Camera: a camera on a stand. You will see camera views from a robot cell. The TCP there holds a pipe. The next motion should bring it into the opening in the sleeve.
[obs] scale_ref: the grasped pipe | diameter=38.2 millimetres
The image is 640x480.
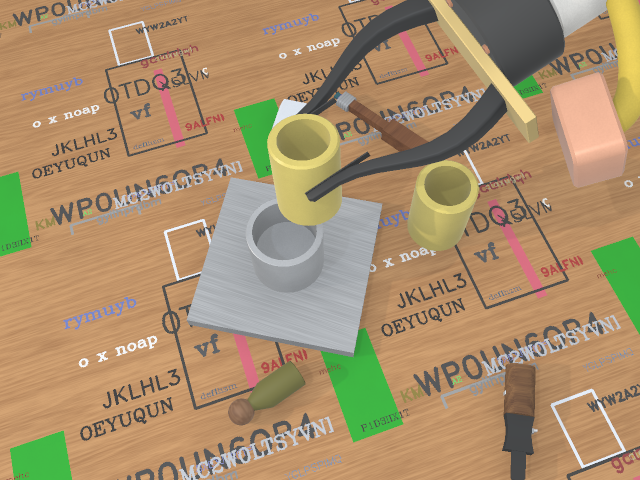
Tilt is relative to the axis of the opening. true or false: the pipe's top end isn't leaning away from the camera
false

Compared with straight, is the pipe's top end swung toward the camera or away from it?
The top end is swung away from the camera.

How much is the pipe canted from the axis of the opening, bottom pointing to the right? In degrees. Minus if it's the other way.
1

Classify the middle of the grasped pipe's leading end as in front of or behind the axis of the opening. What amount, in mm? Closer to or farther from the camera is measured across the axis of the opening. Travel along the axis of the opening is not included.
13 mm behind
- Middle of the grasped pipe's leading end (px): (309, 198)
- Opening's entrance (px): (284, 230)
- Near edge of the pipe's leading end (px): (312, 225)
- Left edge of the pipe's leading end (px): (277, 202)
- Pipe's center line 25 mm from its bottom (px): (306, 172)
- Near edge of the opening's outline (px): (286, 260)
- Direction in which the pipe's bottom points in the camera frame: [0.05, 0.53, 0.85]
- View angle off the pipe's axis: 36°
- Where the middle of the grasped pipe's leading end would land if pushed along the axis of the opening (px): (310, 208)
